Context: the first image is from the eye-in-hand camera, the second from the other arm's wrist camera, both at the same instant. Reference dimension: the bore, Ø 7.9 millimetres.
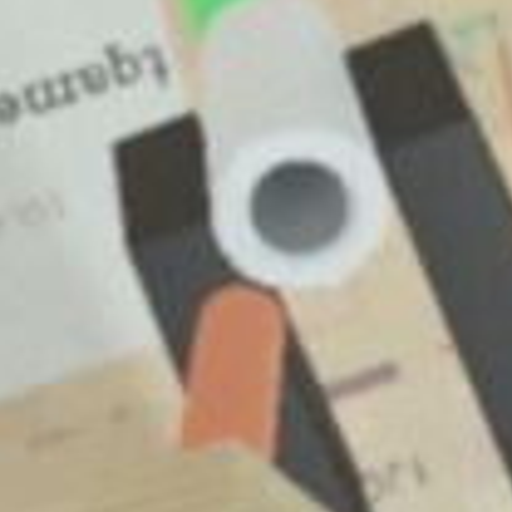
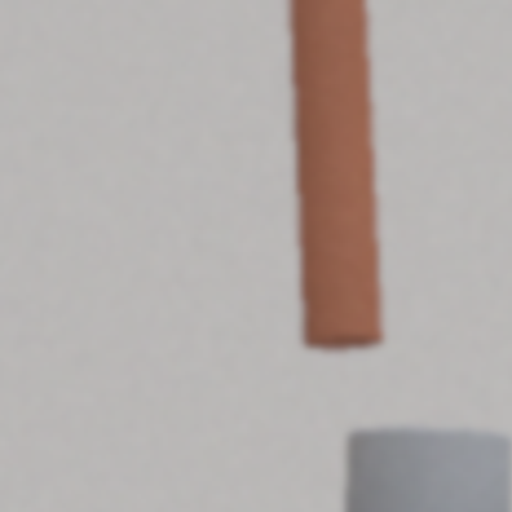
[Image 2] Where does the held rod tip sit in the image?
[343, 343]
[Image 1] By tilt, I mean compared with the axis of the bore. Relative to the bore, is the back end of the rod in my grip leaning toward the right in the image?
No
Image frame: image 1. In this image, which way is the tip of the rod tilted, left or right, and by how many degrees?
Right, 5 degrees
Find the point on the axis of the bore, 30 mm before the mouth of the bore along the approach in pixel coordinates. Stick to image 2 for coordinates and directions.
[442, 76]
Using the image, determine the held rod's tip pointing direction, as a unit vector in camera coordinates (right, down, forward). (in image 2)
[0.06, 0.99, -0.14]
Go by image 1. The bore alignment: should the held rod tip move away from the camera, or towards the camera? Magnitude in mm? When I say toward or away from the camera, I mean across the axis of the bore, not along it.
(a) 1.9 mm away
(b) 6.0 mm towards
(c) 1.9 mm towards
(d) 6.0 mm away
b
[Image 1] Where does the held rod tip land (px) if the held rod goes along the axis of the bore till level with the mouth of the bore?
[238, 293]
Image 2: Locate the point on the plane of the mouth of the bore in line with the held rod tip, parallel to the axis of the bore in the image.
[340, 426]
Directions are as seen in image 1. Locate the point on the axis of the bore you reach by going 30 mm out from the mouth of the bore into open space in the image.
[329, 365]
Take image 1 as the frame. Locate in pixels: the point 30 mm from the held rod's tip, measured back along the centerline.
[216, 504]
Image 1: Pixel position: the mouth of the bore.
[299, 210]
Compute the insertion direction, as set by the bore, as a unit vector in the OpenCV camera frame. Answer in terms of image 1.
[0.00, -0.34, 0.94]
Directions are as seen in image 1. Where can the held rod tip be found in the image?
[241, 325]
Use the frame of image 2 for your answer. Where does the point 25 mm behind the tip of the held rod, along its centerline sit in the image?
[329, 41]
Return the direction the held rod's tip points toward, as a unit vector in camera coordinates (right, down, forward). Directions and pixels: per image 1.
[0.09, -0.33, 0.94]
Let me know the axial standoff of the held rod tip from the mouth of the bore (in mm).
6.7 mm
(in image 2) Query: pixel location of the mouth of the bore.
[430, 433]
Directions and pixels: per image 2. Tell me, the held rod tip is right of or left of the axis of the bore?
left
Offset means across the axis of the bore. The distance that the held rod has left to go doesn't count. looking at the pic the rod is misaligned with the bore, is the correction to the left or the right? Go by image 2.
to the right
